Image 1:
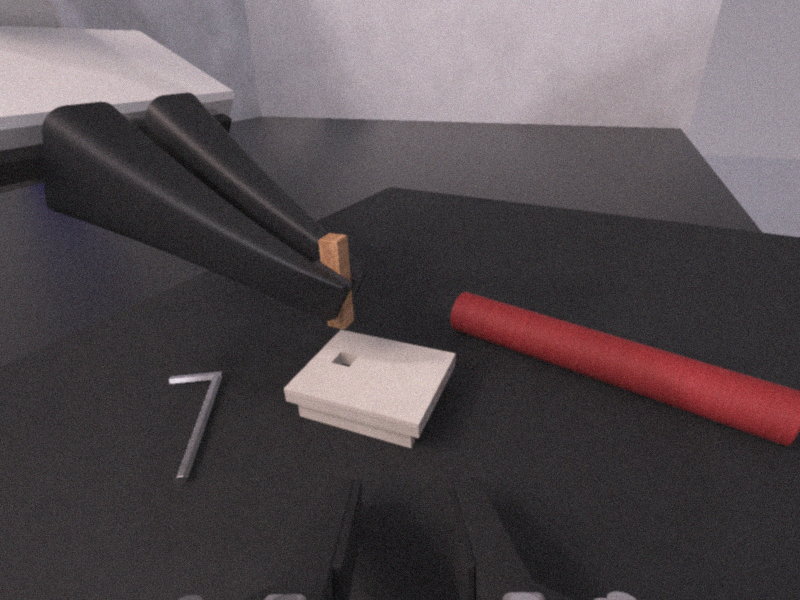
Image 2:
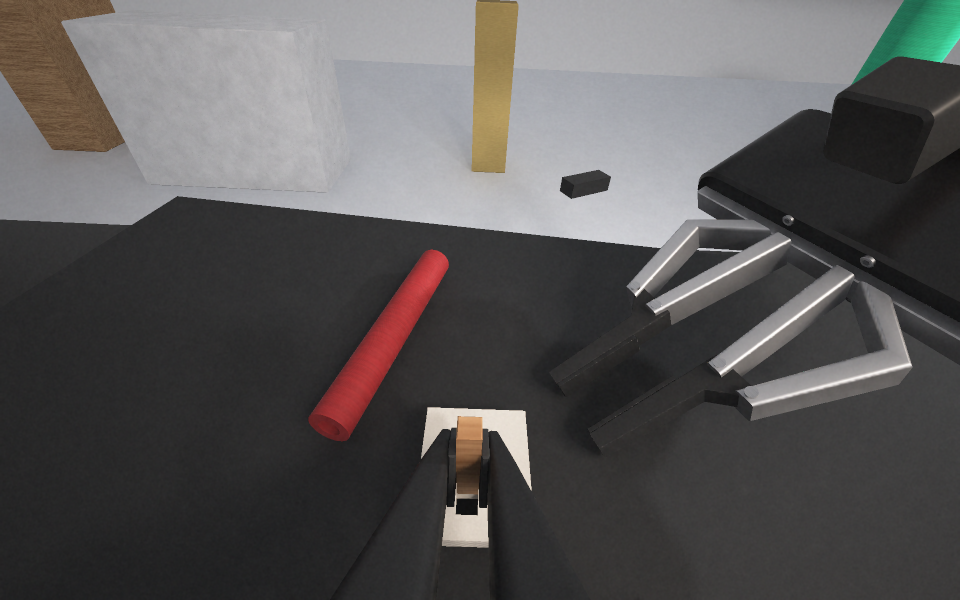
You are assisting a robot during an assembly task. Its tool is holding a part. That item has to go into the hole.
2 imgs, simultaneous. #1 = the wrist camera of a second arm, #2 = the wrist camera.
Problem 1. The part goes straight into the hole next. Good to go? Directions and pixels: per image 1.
Yes. It's lined up and straight, so push it straight in.

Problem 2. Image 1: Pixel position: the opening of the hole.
(345, 359)

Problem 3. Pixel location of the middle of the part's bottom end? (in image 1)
(341, 323)

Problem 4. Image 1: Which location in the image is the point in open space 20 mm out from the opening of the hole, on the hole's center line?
(340, 314)

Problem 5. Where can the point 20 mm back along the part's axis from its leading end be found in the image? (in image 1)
(336, 275)

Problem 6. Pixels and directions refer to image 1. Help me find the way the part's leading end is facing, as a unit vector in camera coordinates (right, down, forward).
[0.02, 0.88, 0.47]

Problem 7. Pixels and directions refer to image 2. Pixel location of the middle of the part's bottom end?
(467, 483)

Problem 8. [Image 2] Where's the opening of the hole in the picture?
(467, 503)

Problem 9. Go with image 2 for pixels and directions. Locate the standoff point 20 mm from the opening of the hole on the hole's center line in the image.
(468, 477)

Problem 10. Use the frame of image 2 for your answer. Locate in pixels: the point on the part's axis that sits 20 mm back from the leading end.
(468, 453)

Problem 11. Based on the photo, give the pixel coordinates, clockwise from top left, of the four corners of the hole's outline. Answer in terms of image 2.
(456, 491), (478, 492), (477, 515), (455, 514)

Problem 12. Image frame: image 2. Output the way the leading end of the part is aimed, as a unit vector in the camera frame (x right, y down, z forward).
[-0.04, 0.75, 0.66]

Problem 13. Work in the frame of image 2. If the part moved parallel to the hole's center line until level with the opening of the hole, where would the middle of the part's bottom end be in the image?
(466, 503)

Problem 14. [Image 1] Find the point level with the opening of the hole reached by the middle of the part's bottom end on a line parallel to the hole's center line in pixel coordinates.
(344, 358)

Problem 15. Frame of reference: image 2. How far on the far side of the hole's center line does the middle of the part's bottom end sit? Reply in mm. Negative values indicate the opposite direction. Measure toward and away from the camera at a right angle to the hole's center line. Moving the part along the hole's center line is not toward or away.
0
